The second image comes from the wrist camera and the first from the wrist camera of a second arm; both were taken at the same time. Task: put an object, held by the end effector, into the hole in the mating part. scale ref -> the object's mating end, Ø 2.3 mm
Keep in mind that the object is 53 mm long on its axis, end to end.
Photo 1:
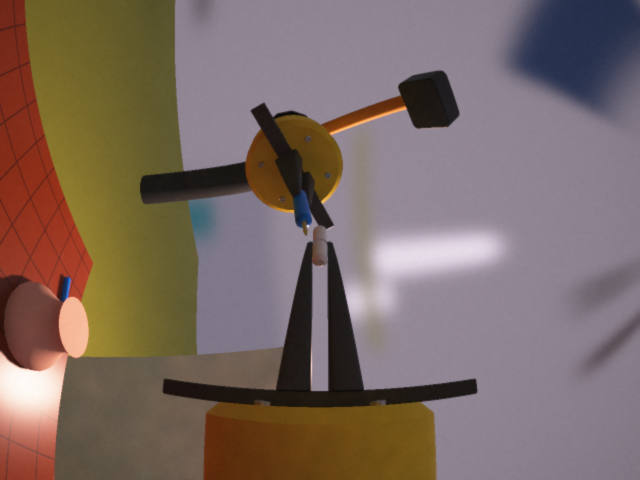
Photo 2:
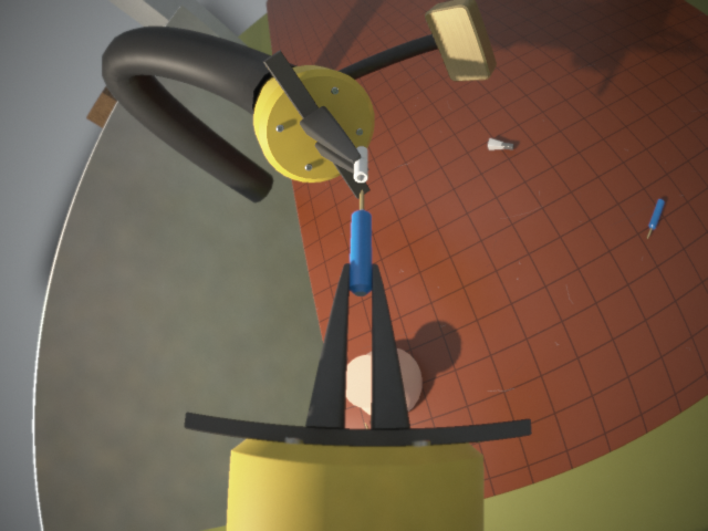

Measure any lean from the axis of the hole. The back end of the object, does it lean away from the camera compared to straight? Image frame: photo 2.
Yes
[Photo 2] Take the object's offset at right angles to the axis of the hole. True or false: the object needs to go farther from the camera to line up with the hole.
False
